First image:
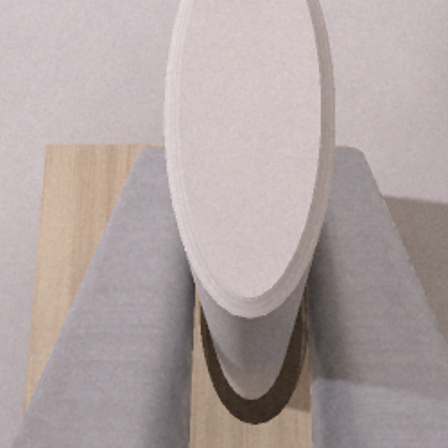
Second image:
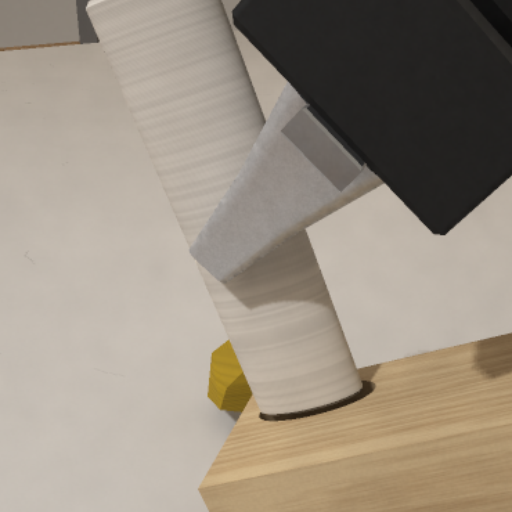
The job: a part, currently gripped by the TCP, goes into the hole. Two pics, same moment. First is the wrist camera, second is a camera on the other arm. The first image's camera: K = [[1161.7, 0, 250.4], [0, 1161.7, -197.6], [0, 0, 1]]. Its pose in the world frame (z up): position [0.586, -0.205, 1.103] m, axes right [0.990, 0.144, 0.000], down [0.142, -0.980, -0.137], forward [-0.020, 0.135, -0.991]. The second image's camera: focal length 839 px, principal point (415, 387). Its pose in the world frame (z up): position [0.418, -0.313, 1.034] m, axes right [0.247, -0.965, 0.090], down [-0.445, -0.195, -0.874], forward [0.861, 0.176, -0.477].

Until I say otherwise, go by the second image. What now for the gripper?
It's lined up and straight, so guide it straight in.
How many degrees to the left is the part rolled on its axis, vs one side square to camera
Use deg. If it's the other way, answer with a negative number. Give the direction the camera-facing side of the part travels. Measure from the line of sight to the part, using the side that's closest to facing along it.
22
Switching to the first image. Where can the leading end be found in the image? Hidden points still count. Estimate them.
(251, 291)
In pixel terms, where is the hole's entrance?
(254, 298)
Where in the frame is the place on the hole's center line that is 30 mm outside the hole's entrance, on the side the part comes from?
(255, 265)
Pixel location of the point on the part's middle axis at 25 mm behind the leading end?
(251, 264)
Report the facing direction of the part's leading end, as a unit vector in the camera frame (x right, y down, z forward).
[0.00, 0.50, 0.87]
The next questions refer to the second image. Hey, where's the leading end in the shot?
(312, 401)
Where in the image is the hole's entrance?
(316, 400)
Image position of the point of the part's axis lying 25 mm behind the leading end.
(276, 313)
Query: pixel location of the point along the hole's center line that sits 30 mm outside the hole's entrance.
(273, 293)
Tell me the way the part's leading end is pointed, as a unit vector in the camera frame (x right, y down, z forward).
[0.29, 0.86, 0.42]
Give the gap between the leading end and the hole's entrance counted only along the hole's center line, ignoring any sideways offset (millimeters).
0.2
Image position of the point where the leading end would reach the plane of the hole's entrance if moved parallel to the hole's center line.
(312, 402)
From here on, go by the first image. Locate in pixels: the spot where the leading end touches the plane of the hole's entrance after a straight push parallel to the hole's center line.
(251, 291)
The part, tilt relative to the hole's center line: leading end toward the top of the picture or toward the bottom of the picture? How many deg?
0°
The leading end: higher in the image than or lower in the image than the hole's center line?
Higher
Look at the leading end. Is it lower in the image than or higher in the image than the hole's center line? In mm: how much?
1.0 mm higher
